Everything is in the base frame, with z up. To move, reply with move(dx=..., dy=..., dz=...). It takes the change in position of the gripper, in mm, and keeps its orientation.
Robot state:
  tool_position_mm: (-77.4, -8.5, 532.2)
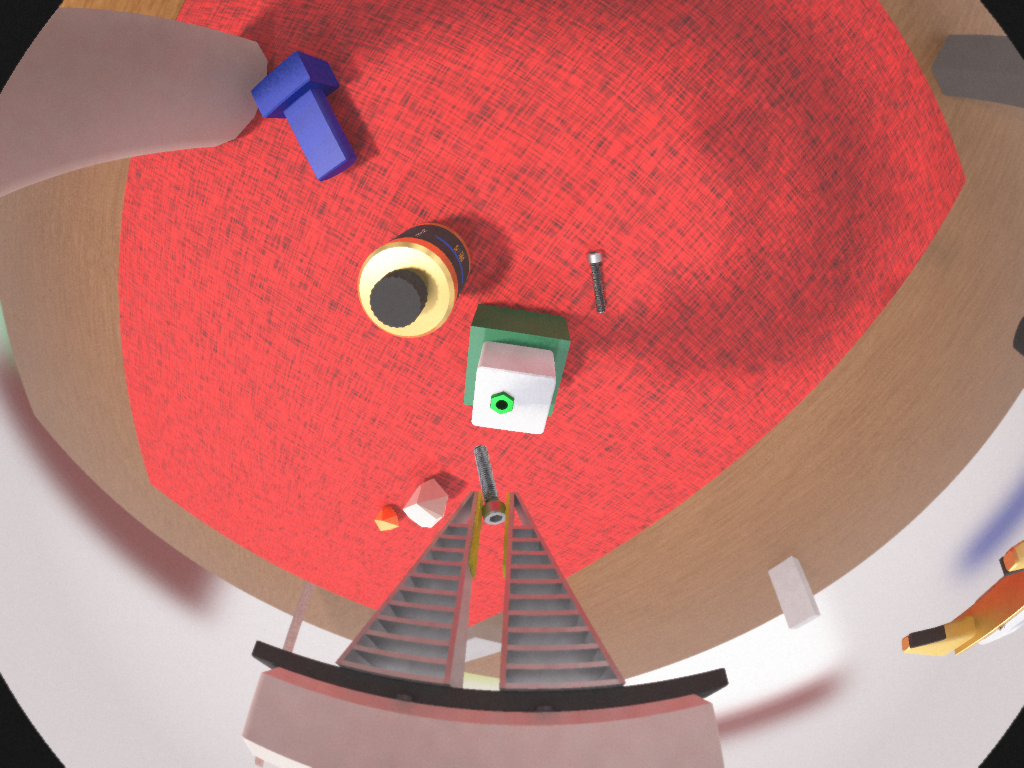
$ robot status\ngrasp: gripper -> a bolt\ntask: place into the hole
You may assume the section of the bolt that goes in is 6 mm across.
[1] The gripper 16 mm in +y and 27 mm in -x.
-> move(dx=-27.0, dy=16.0, dz=0.0)
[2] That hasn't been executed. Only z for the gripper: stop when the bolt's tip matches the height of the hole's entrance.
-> move(dx=0.0, dy=0.0, dz=-31.1)
